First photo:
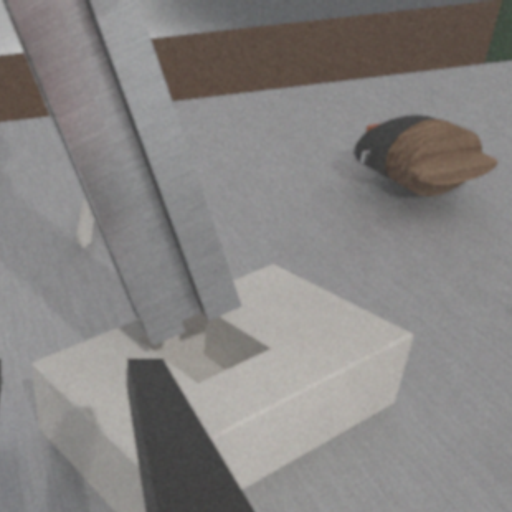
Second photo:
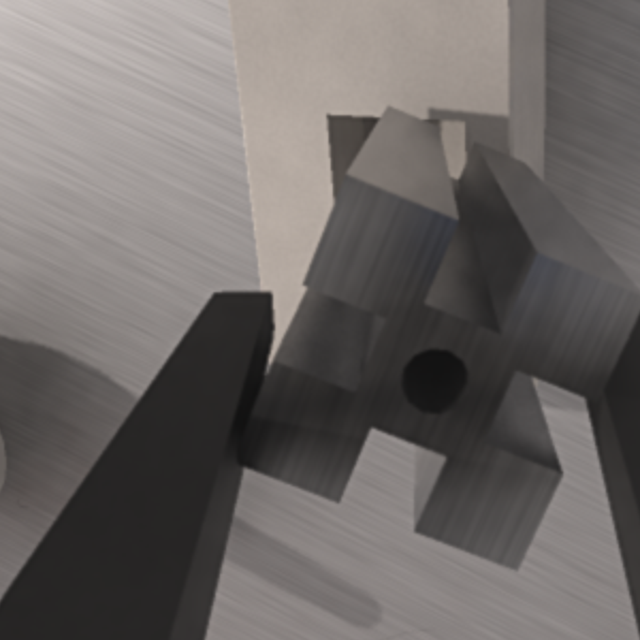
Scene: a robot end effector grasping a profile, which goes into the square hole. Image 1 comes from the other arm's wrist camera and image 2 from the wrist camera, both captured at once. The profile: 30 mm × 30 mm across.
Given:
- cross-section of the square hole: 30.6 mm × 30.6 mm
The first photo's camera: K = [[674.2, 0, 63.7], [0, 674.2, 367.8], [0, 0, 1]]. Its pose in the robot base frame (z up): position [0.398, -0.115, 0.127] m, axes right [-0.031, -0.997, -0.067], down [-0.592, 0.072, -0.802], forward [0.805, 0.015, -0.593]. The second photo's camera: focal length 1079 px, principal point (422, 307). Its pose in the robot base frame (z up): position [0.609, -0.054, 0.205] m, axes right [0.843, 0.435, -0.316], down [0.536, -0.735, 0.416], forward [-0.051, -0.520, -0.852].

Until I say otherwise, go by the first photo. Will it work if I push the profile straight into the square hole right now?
Not yet. Tilt the profile's tail end 21° right and 6° toward the camera, pivoting on its tip. Roll it 23° counterclockwise, as seen from its tail end. Move the profile 6 mm right and 7 mm toward the camera. Then push it straight in.

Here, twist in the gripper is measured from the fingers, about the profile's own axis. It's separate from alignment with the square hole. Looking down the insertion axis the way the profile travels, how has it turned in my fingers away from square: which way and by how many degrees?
Clockwise, 22 degrees

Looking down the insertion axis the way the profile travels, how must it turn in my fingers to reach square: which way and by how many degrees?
Counterclockwise, 22 degrees
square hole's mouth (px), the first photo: (202, 343)
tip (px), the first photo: (184, 310)
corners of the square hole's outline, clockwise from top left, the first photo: (137, 338), (207, 308), (271, 348), (197, 383)
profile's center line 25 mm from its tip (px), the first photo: (158, 242)
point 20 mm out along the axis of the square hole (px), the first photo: (206, 290)
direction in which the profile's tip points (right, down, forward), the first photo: [0.40, 0.82, 0.40]
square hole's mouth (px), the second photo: (398, 187)
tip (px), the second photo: (428, 202)
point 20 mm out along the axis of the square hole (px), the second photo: (364, 220)
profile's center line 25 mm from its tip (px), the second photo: (429, 221)
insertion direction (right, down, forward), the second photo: [0.32, -0.42, 0.85]
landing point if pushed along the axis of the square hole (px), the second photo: (440, 189)
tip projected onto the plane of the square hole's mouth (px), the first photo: (183, 330)
